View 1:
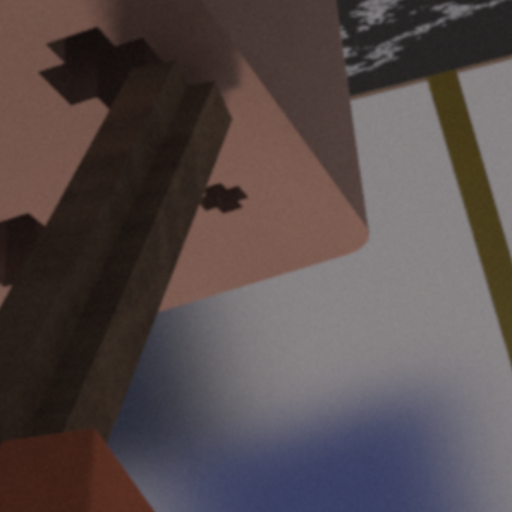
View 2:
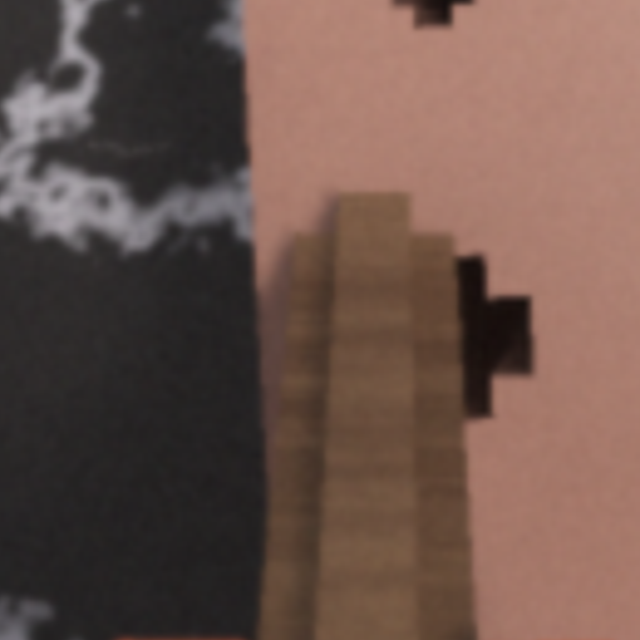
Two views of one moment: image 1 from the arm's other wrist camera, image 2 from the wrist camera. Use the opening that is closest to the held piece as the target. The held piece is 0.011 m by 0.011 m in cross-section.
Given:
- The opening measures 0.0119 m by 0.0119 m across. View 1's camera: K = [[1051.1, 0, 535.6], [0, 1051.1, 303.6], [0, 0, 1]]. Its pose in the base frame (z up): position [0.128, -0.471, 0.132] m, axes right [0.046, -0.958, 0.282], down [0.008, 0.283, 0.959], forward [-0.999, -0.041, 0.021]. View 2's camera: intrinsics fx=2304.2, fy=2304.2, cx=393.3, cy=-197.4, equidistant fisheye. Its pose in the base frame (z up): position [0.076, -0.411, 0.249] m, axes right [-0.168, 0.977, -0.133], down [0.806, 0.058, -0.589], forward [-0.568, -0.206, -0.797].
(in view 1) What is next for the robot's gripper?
Tilt the held piece's back end 15 deg right and 15 deg to the far side, pivoting on its tip. Twist it 4 deg counterclockwise, as seen from its back end. Move the held piece 7 mm left and 3 mm to the near side. Then push it straight in.
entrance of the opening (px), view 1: [105, 72]
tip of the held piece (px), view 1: [176, 108]
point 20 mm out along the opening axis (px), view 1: [105, 227]
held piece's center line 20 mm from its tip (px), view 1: [123, 220]
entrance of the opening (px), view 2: [449, 338]
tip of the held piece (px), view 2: [375, 264]
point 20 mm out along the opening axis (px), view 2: [416, 378]
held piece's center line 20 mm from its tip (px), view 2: [372, 401]
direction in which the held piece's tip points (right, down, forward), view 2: [0.00, -0.24, 0.97]
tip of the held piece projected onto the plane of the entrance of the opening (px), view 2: [379, 261]
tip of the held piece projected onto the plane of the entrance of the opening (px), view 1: [175, 92]
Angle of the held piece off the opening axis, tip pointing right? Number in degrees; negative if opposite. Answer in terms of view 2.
-7
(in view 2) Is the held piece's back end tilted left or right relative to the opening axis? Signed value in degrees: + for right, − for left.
+7
